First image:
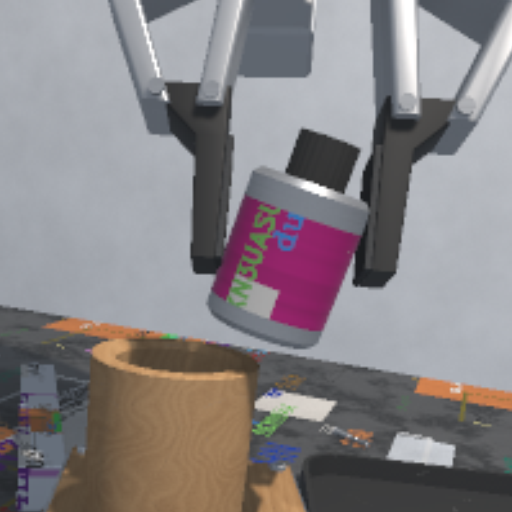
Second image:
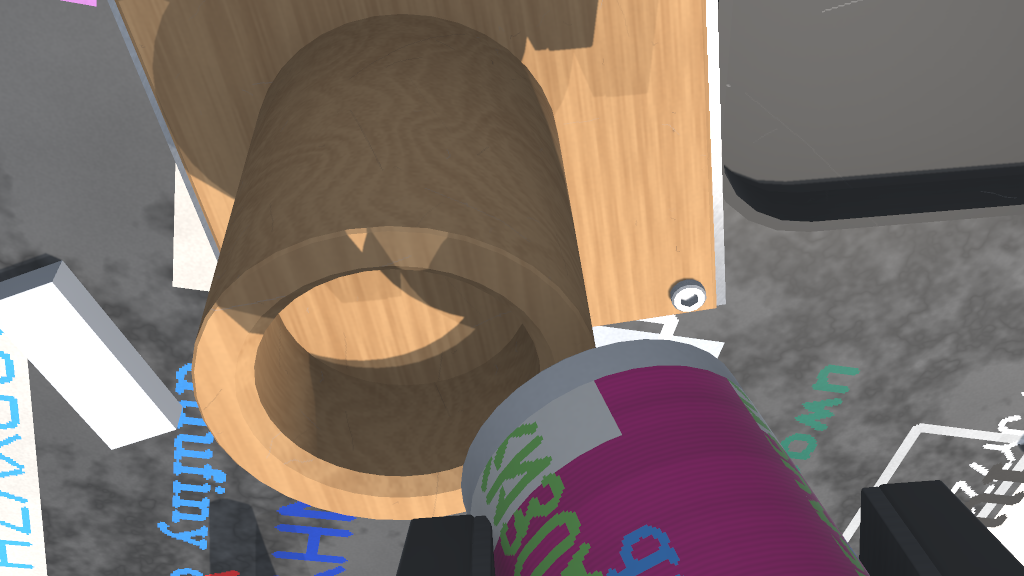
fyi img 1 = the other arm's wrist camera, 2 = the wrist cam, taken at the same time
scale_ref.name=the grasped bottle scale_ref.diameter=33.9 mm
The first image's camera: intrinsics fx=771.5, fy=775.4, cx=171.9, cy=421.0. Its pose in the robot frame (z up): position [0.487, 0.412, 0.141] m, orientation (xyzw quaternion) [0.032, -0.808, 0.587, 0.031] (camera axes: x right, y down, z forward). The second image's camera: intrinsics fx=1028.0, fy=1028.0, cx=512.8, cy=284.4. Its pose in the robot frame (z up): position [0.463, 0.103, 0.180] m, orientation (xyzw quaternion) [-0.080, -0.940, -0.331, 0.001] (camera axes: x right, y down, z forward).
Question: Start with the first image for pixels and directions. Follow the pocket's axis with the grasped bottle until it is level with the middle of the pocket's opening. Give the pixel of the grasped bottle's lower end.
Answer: [255, 364]

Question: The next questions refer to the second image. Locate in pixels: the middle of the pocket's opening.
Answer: [398, 392]

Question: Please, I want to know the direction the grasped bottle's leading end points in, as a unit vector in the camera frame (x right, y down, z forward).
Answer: [-0.29, -0.59, 0.75]

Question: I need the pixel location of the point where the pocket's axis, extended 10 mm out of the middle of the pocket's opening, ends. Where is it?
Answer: [395, 454]

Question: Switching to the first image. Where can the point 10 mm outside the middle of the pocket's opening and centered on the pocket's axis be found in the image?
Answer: [178, 322]

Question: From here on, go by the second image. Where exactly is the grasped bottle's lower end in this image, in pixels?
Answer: [599, 442]

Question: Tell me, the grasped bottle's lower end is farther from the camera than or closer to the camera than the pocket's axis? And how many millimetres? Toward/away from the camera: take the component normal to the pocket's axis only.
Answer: 0.5 mm closer

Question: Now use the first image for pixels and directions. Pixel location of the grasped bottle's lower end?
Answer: [259, 328]

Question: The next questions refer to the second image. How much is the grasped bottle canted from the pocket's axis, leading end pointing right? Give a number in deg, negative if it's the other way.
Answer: -13

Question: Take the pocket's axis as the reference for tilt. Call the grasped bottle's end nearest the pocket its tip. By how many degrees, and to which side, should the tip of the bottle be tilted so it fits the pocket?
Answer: 13° to the right

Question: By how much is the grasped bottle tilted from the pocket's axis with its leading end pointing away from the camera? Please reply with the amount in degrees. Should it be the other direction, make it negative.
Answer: 0

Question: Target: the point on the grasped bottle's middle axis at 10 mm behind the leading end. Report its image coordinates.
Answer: [631, 508]

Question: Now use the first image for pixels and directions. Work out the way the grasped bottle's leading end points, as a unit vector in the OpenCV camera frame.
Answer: [-0.31, 0.89, 0.32]

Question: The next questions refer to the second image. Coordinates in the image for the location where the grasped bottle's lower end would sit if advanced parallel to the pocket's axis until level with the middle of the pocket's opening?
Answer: [588, 378]

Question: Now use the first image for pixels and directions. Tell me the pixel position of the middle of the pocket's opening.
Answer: [175, 355]
